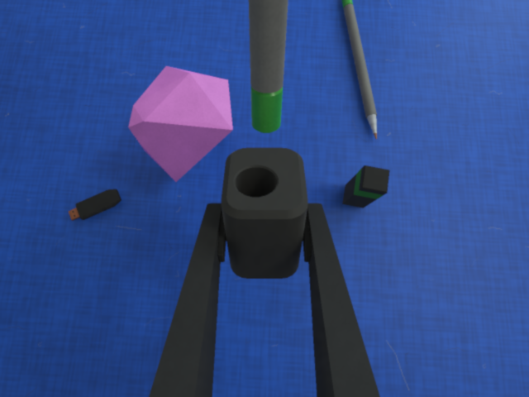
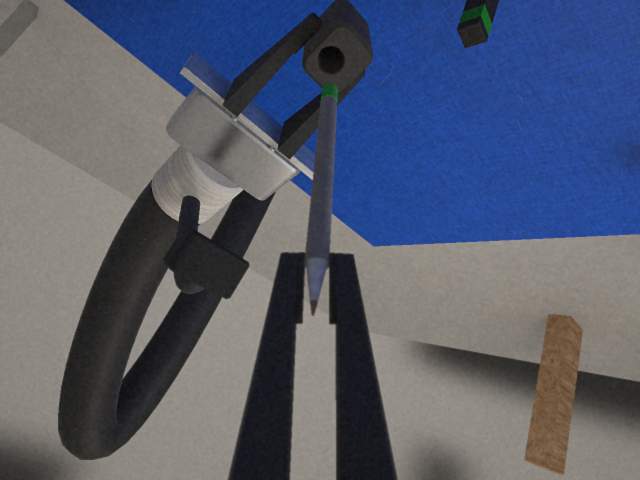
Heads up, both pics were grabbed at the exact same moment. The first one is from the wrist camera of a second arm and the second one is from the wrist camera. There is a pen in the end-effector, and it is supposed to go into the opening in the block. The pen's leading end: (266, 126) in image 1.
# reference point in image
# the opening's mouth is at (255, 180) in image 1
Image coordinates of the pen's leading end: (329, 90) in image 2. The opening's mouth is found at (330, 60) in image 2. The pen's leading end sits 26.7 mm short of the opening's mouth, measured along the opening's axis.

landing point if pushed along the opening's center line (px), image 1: (265, 187)
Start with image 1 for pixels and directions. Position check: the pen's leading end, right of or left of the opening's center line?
right
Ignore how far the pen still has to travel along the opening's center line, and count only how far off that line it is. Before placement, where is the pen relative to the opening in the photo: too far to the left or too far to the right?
It's too far to the right.
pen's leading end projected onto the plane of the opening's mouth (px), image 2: (330, 69)
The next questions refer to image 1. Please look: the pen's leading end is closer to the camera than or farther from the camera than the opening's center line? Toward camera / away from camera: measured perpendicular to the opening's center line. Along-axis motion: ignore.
closer
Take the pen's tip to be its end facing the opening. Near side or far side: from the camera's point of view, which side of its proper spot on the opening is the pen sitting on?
Near side
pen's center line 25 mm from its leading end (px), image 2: (327, 115)
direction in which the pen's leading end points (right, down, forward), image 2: [0.05, -0.75, 0.66]
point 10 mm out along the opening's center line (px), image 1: (255, 159)
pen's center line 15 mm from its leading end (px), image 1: (266, 80)
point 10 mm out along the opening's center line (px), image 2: (330, 67)
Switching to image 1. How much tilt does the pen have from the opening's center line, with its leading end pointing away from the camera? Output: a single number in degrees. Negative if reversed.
2.6
